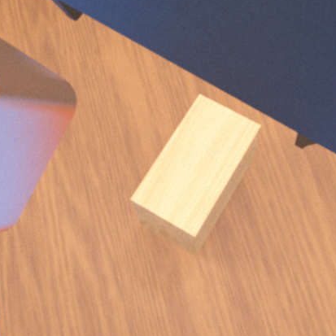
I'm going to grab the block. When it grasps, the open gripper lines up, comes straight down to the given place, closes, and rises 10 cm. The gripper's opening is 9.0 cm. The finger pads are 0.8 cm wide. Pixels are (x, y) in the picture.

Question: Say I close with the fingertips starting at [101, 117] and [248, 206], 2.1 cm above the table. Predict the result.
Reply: It's held firmly, and lifts cleanly.
